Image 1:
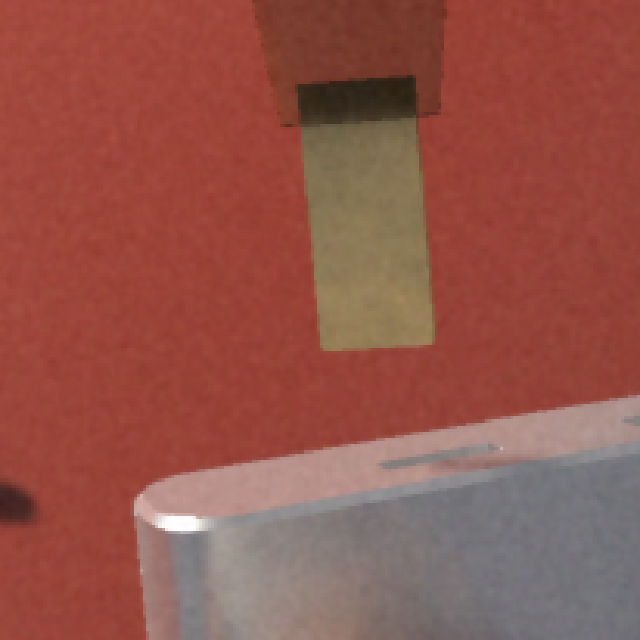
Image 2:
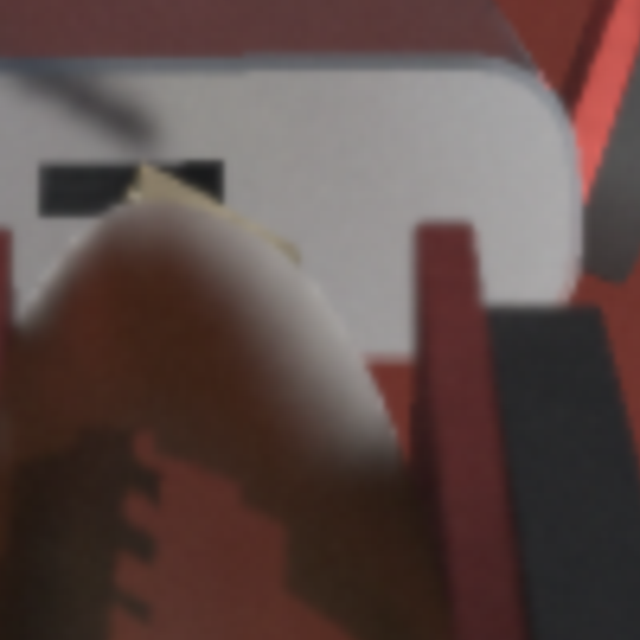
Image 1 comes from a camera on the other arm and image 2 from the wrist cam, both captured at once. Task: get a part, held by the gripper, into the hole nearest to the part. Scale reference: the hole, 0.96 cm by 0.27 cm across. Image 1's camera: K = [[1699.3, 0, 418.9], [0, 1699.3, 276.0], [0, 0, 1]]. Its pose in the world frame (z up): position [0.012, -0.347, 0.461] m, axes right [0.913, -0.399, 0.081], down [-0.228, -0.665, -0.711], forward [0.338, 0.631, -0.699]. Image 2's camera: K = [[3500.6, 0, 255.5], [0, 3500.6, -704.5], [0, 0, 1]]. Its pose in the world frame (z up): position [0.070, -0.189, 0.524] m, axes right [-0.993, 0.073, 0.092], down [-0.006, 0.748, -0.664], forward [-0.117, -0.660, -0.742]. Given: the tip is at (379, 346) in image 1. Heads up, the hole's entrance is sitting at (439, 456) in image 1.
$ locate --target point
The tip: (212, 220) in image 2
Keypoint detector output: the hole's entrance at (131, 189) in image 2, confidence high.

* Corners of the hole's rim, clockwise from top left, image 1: (375, 463), (488, 442), (502, 449), (387, 470)
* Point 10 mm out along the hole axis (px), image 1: (428, 329)
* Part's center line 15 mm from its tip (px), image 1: (362, 148)
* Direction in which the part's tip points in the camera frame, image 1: [0.08, 0.99, 0.14]
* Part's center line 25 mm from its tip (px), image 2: (212, 332)
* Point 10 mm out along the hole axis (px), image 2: (126, 225)
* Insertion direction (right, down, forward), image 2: [-0.01, 0.08, 1.00]
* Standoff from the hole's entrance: 9.3 mm
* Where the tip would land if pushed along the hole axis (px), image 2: (211, 186)
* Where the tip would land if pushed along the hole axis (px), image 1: (389, 465)
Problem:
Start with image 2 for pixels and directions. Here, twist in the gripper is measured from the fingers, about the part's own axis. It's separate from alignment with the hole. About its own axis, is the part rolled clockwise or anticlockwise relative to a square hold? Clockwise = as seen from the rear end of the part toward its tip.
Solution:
Clockwise
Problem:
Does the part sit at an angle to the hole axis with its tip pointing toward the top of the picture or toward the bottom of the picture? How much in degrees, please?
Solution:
0°
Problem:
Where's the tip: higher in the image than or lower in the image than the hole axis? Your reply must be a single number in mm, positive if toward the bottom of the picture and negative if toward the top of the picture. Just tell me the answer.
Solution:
-0.1
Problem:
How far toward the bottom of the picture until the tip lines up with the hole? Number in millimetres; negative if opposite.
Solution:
0.1
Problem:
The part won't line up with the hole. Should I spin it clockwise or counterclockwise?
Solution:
Spin it 29° counterclockwise.
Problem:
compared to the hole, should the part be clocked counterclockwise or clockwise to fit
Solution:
counterclockwise
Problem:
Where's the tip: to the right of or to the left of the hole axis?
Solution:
Right
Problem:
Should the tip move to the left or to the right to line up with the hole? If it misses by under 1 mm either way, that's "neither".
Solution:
Left
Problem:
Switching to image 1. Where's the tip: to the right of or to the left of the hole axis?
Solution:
Left
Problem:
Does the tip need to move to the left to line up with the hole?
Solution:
No
